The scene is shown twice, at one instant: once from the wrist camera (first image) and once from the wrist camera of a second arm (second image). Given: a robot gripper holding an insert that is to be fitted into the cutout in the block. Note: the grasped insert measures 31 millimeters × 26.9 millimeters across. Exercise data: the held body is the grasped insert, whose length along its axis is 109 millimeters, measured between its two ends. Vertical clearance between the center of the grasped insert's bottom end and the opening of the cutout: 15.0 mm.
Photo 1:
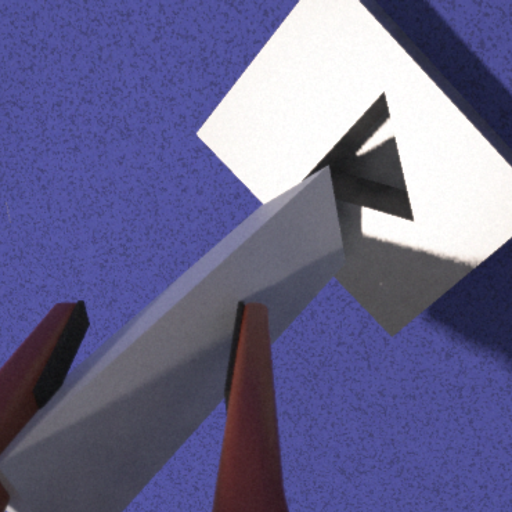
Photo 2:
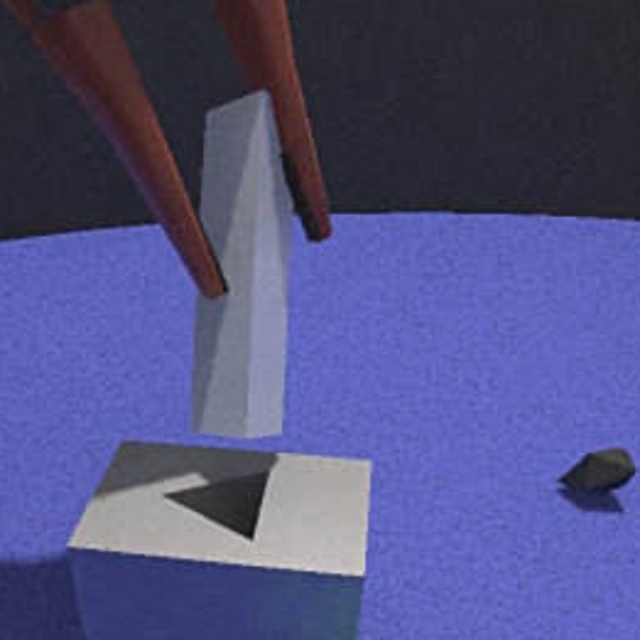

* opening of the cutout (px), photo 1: x=364, y=168
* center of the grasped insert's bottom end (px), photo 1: x=311, y=212
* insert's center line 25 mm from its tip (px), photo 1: x=261, y=259
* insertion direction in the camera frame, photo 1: [0.28, -0.37, 0.89]
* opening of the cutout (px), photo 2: x=227, y=500
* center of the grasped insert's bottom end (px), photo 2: x=239, y=434
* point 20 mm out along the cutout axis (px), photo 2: x=226, y=447
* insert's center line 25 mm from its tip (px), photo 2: x=242, y=357
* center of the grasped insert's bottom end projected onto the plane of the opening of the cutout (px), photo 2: x=239, y=472
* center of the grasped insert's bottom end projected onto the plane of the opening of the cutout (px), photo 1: x=324, y=203
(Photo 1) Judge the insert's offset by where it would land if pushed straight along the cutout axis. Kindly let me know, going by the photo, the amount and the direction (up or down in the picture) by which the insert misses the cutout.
Down, 11.1 mm
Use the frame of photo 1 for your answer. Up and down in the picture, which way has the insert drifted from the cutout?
Down
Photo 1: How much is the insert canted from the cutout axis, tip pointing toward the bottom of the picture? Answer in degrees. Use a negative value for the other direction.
-21
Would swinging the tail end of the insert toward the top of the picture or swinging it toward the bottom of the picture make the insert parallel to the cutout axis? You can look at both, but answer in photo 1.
up
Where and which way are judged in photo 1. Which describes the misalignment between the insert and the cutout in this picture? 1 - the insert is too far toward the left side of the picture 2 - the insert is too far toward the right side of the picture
1
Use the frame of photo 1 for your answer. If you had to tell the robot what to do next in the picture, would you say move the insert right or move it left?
I'd say move it right.
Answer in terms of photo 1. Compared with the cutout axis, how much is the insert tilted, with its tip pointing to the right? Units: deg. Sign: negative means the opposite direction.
17
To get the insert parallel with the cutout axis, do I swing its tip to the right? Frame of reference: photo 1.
no
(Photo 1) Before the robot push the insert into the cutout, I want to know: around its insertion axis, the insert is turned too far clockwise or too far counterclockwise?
Too far clockwise
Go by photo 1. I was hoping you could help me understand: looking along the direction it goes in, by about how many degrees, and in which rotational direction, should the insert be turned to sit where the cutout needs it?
14° counterclockwise
